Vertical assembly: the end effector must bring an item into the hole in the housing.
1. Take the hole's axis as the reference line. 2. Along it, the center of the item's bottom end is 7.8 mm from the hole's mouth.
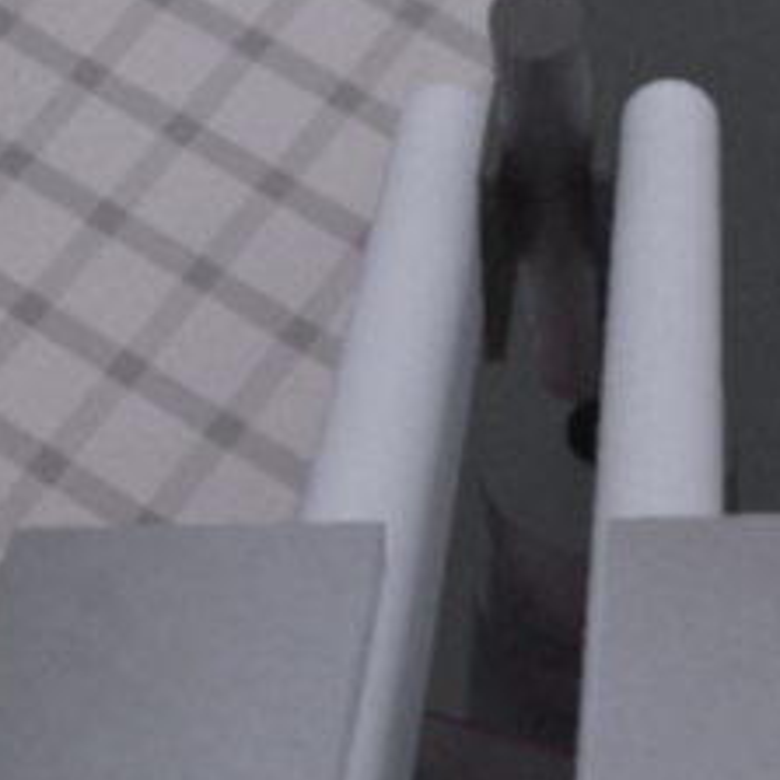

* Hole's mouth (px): [604, 429]
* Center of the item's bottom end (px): [575, 366]
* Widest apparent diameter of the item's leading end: 78 px
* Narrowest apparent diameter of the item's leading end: 70 px
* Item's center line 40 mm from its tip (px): [539, 55]
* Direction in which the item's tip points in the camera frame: [0.00, 0.52, 0.85]
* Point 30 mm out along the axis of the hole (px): [583, 224]
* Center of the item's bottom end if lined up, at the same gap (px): [599, 381]
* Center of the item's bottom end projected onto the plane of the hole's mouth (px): [580, 414]
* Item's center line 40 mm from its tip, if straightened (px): [539, 55]
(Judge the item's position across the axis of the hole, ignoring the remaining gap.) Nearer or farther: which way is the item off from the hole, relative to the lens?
Farther
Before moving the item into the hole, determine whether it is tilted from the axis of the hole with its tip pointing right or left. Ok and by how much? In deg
0°
